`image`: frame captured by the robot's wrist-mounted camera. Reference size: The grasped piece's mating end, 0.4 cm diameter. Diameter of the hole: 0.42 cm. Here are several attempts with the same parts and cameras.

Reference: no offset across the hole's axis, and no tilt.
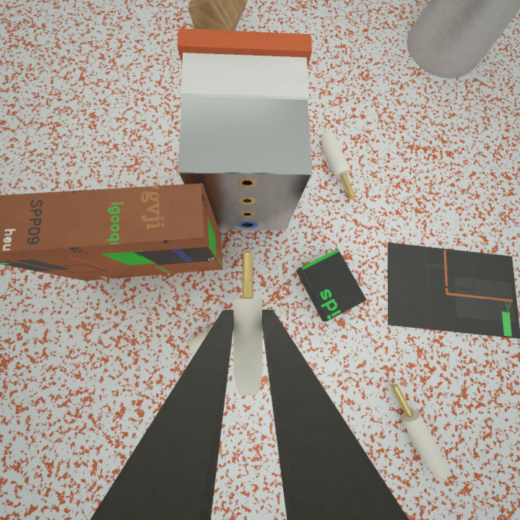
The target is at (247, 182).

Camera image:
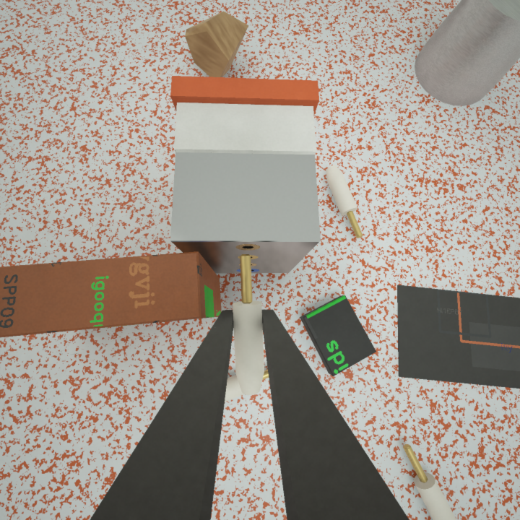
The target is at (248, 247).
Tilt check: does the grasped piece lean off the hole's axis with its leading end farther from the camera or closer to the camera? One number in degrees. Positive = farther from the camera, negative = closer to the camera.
-12

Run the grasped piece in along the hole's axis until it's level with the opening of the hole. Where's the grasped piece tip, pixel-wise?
(245, 247)

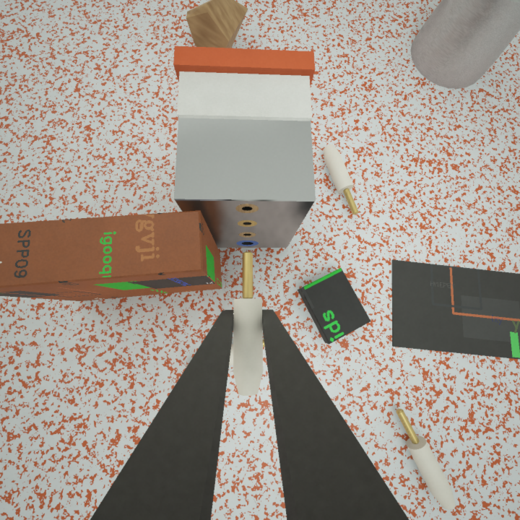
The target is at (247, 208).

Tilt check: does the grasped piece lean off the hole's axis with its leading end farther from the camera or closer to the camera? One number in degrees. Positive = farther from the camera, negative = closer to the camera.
0

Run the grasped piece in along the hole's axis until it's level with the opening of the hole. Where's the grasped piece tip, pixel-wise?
(247, 211)

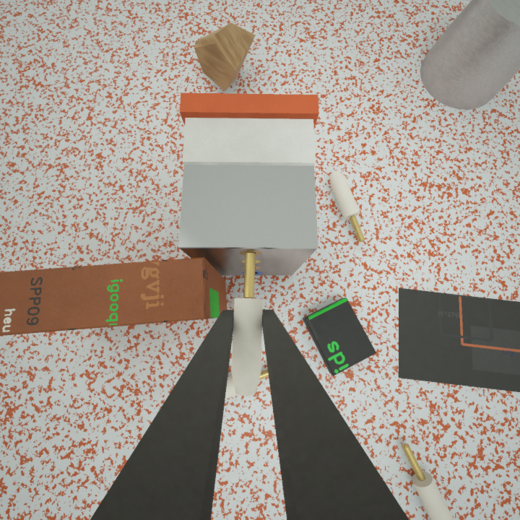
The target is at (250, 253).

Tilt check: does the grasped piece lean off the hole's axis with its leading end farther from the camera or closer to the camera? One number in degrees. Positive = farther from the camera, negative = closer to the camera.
0

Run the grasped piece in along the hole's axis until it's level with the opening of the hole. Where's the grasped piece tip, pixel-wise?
(250, 251)

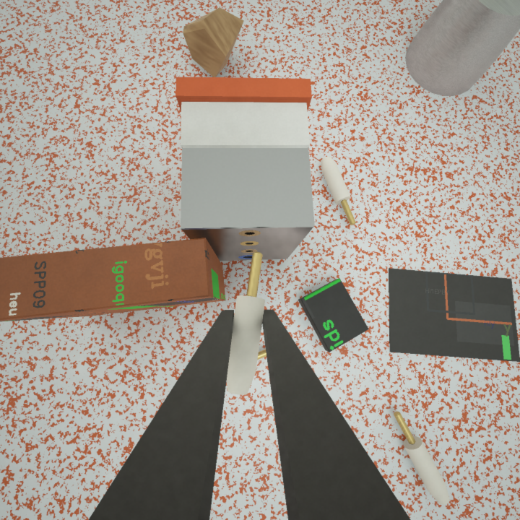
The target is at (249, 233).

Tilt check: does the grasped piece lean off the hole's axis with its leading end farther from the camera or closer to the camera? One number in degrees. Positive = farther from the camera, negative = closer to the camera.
6

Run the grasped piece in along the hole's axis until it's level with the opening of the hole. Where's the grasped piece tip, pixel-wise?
(257, 231)

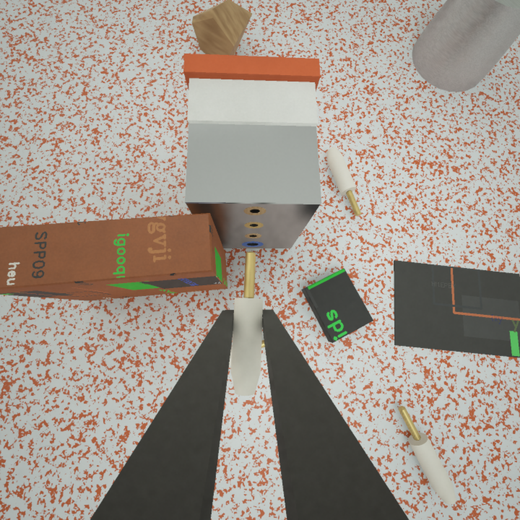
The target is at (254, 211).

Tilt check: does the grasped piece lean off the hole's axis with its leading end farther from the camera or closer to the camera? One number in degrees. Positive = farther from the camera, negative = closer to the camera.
1

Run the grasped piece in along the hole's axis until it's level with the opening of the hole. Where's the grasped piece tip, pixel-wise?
(250, 210)

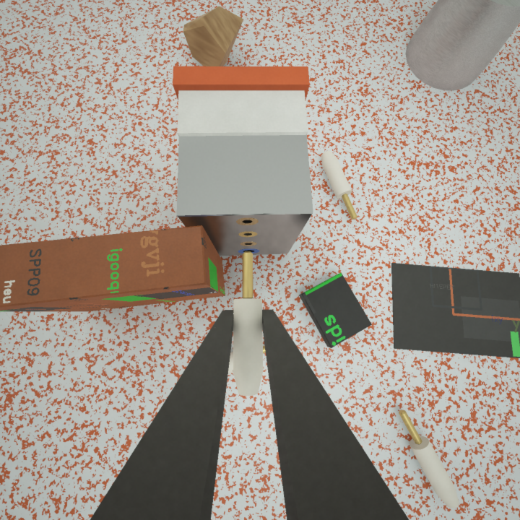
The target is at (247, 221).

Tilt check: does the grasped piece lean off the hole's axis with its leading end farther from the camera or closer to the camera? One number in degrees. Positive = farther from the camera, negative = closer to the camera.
0

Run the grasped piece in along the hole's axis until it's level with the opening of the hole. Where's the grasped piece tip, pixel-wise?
(246, 220)

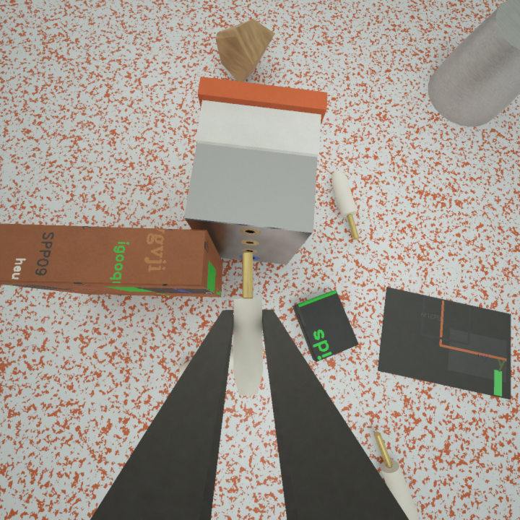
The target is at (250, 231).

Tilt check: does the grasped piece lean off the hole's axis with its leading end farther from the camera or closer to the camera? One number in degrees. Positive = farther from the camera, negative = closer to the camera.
0

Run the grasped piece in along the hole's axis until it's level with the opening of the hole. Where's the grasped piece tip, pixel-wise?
(250, 226)
